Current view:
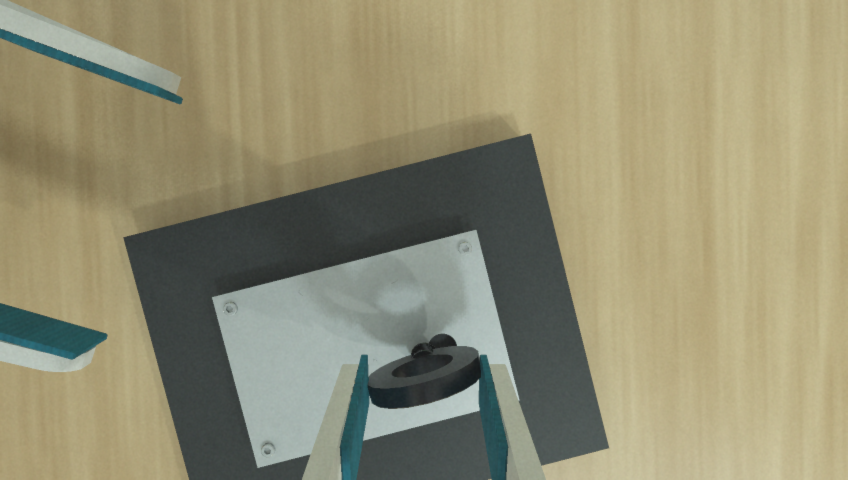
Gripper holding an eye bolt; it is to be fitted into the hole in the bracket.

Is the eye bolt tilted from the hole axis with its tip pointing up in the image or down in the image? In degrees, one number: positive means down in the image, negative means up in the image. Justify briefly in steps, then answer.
Tip at (424, 356)
30 mm back along its center line: (424, 381)
If it were straight, that would be at (426, 382)
The difference has a component of 0.9 px up in the image
At about 3.42 px/mm, that's 0.9 / 3.42 = 0.3 mm
Its tail end leans asin(0.3 / 30) = 1° that way, so its tip points down in the image
Answer: 1
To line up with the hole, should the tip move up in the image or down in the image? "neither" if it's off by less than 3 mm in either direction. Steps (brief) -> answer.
Tip at (424, 356), hole at (442, 348)
Gap along the axis ≈ 3.0 mm
Pushed straight in, it lands at (424, 353)
Its miss has a component of 5.5 px down in the image
Scale that way ≈ 2.78 px/mm
Offset = 5.5 / 2.78 = 2.0 mm
Answer: neither
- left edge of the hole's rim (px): (427, 348)
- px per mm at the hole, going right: 2.8
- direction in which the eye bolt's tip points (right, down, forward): [0.00, -0.01, 1.00]
